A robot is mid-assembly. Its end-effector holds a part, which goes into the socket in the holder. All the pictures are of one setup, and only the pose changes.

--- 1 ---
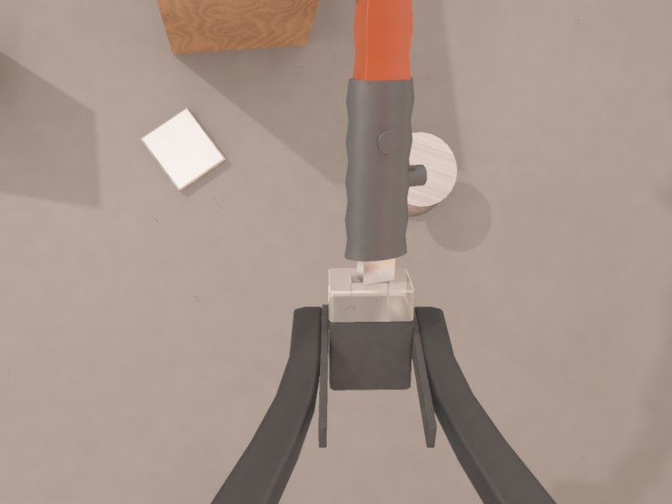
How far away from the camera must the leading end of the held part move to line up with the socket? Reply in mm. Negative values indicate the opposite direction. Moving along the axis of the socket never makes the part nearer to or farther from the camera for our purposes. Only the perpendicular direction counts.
1
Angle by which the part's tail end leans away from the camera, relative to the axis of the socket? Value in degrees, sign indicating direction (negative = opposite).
-2

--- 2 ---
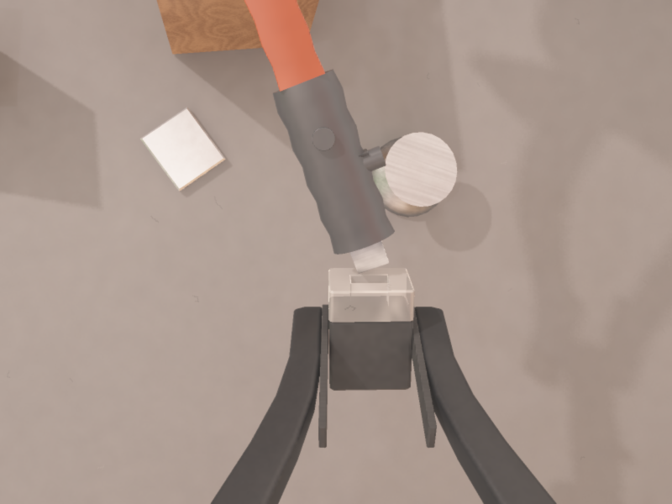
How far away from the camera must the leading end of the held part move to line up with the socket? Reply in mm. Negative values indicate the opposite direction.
-2
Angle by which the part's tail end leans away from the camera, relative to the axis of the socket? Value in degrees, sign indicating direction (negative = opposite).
-2
